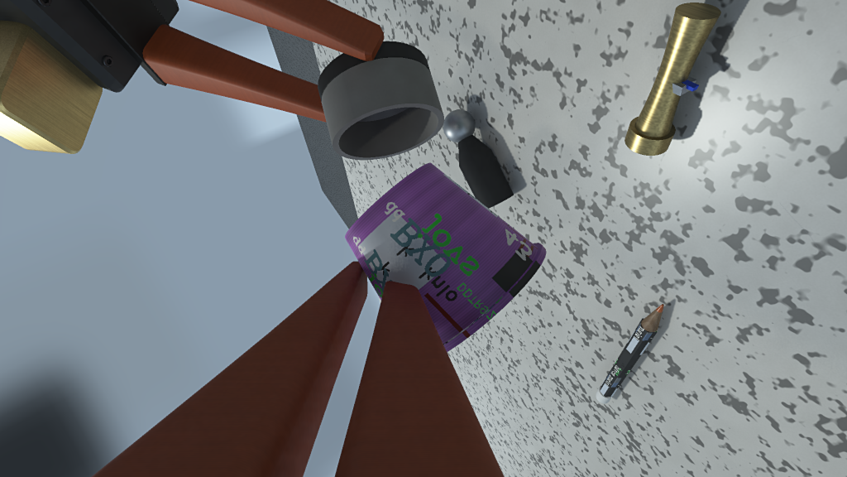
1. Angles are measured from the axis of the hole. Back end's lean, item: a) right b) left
a
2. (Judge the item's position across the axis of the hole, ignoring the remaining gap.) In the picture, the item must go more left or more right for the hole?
More right
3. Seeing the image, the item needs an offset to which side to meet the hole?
The right
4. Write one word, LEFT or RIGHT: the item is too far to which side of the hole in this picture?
LEFT
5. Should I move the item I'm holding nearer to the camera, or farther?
I should move it farther.
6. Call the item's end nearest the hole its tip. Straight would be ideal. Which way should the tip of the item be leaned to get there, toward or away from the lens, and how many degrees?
Away from the lens, 8°
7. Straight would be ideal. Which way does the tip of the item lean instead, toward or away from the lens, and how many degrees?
Toward the lens, 8°
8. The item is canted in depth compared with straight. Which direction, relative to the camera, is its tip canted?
Toward the camera
